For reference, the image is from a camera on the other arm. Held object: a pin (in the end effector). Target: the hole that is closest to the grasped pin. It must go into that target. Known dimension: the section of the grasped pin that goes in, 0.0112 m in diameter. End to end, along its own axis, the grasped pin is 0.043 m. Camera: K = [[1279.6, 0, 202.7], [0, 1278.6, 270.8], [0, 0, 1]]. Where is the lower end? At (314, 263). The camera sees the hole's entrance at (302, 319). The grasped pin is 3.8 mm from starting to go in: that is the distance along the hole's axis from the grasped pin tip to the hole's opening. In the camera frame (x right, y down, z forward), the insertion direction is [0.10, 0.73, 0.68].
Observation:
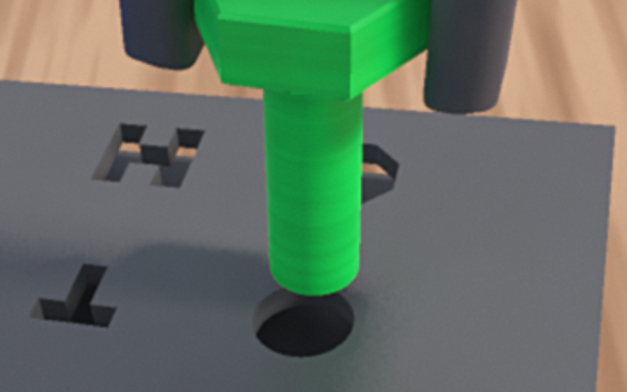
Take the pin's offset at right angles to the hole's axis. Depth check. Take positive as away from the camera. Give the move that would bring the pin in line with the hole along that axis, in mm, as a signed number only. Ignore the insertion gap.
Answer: -6.0

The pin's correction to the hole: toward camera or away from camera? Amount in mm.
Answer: Toward camera, 6.0 mm.

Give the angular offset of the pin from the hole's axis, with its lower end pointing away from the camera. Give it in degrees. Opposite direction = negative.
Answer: 1

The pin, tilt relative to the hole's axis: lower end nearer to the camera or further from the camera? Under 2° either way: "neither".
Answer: neither

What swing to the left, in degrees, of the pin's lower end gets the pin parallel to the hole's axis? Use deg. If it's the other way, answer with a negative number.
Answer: -2

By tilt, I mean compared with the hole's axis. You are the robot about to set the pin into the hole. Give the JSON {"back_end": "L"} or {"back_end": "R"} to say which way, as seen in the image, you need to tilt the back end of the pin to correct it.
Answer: {"back_end": "L"}

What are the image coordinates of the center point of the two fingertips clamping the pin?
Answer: (312, 68)

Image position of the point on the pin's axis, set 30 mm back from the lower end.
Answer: (312, 65)

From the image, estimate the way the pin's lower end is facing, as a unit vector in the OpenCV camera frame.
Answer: [0.06, 0.72, 0.69]

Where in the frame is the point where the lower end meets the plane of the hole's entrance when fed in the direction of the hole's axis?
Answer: (315, 285)
